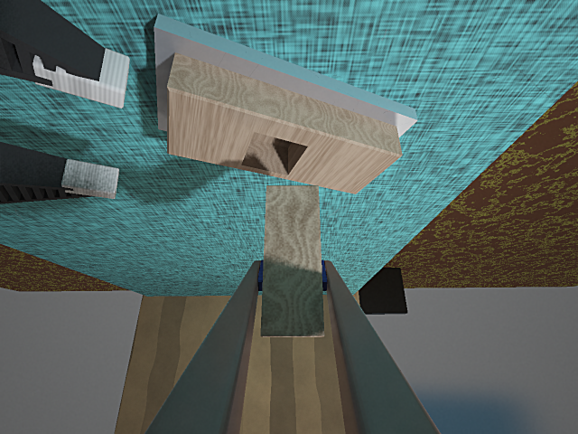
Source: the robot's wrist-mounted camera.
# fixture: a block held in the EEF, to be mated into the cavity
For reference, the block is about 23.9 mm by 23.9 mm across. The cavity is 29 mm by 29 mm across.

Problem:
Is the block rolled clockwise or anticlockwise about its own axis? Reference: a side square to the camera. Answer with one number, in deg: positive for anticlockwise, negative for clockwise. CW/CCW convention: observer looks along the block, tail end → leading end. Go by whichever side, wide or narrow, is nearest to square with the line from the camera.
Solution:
0

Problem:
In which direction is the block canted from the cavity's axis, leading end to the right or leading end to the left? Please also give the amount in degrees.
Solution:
0 deg

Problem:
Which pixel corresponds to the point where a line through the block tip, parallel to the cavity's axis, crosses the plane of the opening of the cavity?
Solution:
x=292, y=151

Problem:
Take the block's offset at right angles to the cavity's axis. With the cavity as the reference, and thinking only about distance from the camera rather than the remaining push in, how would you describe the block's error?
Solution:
Closer to the camera than the target

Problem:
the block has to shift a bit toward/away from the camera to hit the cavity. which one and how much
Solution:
away, 4 mm

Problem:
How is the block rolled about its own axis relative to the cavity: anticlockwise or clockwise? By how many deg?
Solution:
22 deg anticlockwise

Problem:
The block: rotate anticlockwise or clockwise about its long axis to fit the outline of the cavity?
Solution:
Clockwise

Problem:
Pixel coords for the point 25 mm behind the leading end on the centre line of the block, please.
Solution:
x=292, y=245

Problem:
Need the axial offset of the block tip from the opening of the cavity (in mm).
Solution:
28

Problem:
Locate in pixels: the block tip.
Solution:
x=292, y=197

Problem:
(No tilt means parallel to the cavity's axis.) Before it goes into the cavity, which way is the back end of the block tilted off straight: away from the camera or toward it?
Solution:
The back end is tilted 2° away from the camera.

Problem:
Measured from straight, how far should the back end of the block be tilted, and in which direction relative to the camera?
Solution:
2°, toward the camera

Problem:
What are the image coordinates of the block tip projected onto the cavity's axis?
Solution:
x=271, y=201

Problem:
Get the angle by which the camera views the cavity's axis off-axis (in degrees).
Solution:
53

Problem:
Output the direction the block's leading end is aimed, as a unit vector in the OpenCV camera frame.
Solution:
[0.00, -0.93, 0.37]

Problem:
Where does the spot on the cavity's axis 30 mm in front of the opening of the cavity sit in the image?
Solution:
x=271, y=204

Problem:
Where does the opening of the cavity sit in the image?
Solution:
x=273, y=156

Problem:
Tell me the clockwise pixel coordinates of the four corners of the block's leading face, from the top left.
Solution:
x=266, y=185, x=318, y=185, x=314, y=207, x=270, y=207
